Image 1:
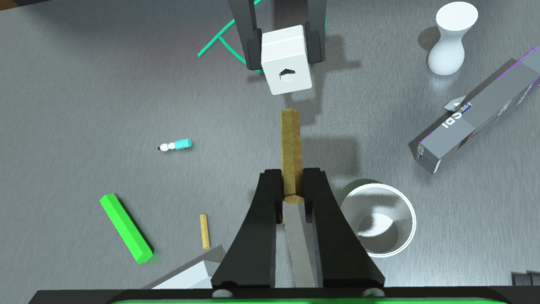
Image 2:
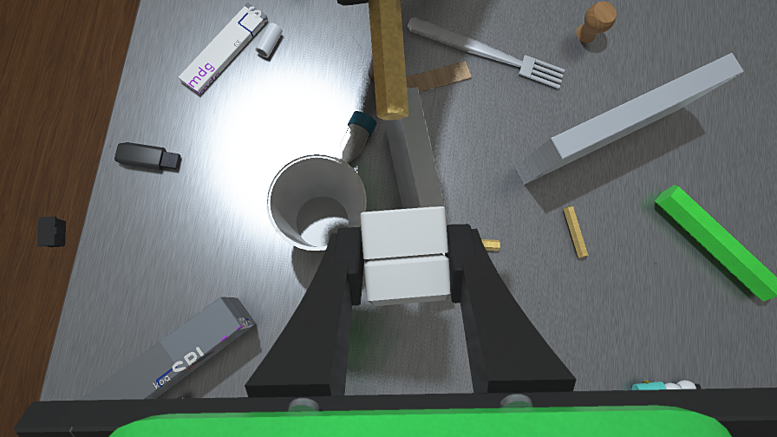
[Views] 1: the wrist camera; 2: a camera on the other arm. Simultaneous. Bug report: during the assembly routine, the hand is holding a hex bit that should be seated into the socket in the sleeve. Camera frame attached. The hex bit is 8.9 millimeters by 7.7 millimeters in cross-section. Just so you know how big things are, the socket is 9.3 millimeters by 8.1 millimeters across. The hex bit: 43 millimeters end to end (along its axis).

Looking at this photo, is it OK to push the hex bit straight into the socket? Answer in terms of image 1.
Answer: Not yet. Twist the hex bit 22° counterclockwise, as seen from its rear end. Then push it straight in.
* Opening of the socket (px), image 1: x=287, y=75
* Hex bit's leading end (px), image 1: x=289, y=113
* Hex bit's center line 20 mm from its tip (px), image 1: x=291, y=150
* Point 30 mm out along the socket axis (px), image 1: x=289, y=122
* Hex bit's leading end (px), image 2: x=393, y=117
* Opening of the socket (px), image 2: x=400, y=209
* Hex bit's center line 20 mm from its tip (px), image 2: x=387, y=44
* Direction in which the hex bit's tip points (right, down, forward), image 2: [0.08, 1.00, 0.02]
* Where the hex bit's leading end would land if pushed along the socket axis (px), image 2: x=400, y=209
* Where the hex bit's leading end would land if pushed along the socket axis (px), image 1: x=287, y=75
